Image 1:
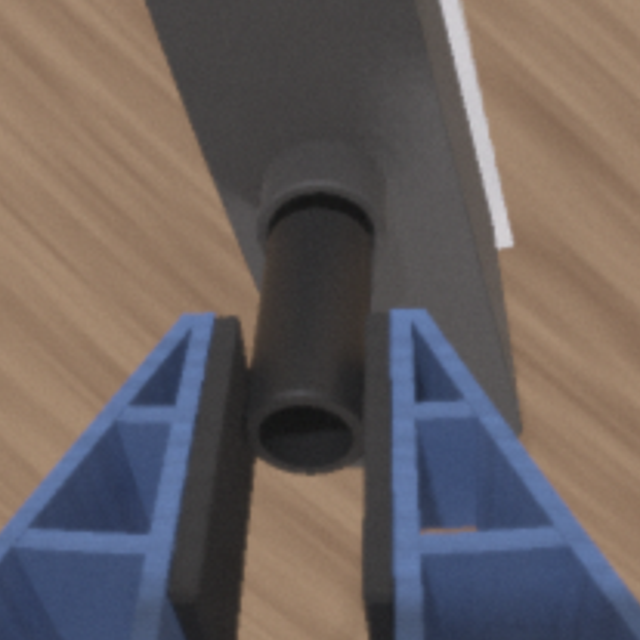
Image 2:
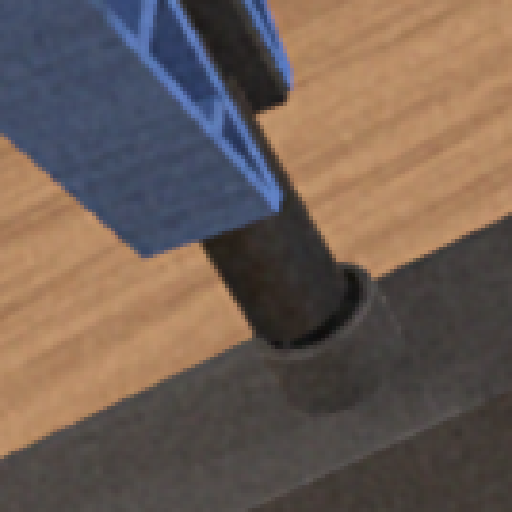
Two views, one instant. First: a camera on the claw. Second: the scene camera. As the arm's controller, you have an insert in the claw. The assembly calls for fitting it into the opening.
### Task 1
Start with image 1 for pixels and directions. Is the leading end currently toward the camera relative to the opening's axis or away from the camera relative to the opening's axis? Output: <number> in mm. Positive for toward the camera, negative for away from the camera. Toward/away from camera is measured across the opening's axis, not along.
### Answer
-1.1
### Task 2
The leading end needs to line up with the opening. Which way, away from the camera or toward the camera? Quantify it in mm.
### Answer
toward, 1.1 mm
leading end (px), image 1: (319, 251)
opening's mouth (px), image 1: (321, 236)
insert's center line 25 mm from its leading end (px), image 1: (306, 422)
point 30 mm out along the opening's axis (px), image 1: (305, 447)
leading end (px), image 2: (297, 302)
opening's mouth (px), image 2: (311, 308)
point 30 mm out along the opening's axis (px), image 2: (177, 79)
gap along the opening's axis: 1.1 mm
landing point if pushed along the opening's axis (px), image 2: (302, 310)
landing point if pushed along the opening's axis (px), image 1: (320, 244)
